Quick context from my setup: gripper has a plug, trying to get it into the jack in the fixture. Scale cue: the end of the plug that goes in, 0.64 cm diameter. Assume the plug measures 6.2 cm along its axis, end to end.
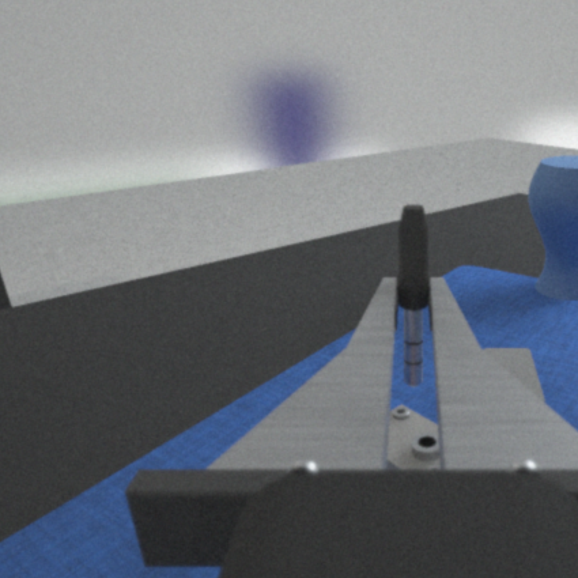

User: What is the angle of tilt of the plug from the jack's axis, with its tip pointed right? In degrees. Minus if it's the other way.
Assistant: -1.4
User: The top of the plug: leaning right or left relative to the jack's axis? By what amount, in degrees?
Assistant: right, 1.4 degrees
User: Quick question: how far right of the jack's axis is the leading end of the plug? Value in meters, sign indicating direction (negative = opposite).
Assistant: -0.004
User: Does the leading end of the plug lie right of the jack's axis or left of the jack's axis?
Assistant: left
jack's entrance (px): (427, 441)
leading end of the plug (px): (413, 383)
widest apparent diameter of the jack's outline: 19 px
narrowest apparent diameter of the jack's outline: 12 px
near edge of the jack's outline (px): (427, 447)
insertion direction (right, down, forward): [0.02, 0.92, 0.39]
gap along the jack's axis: 0.025 m
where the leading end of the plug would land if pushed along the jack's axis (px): (415, 442)
